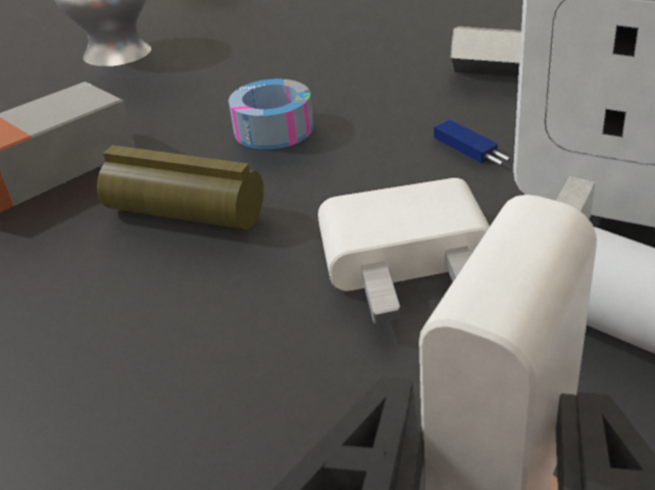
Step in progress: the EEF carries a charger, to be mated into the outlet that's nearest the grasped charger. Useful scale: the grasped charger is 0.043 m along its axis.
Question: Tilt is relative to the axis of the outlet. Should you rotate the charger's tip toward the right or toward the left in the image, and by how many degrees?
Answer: Toward the left, 7°
